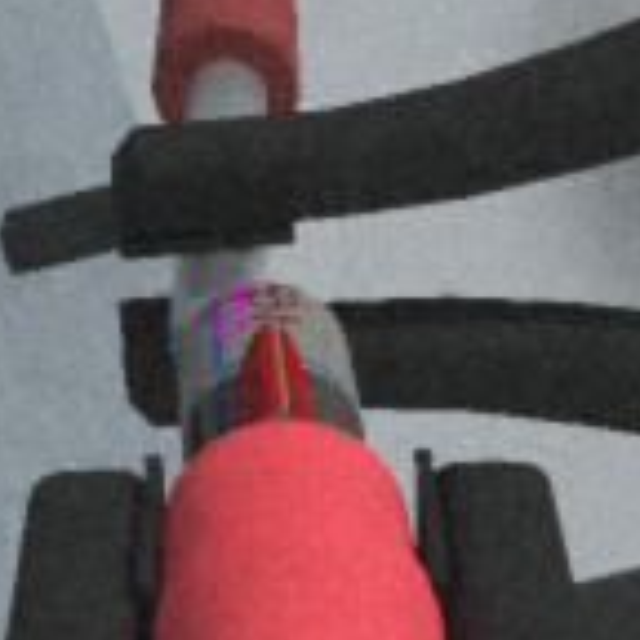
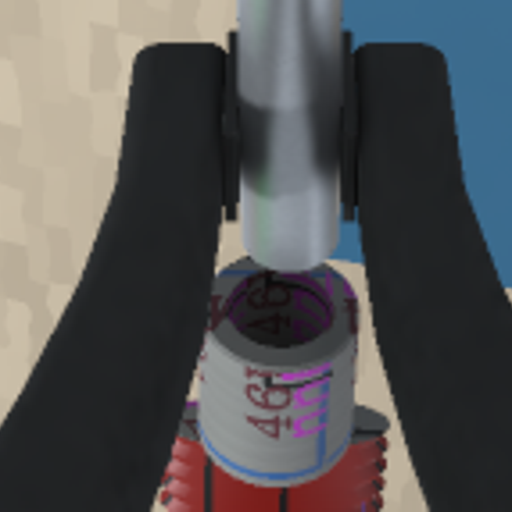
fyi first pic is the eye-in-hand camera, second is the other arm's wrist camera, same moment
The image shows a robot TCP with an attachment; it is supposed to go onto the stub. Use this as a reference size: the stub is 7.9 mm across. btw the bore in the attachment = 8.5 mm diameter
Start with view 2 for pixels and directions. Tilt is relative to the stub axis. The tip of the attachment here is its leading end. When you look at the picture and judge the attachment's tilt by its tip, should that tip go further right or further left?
The tip should go further left.
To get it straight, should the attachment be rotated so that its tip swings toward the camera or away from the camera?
Toward the camera
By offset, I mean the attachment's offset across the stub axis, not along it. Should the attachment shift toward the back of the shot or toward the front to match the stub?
Toward the back
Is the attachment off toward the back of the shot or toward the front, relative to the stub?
Toward the front
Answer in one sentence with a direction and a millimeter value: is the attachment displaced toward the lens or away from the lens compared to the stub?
It is displaced 3 mm toward the lens.
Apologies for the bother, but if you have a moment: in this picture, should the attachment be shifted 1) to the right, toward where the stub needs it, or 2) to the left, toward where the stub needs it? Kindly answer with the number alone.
1
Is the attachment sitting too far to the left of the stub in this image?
Yes
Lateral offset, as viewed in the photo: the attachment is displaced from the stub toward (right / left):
Left
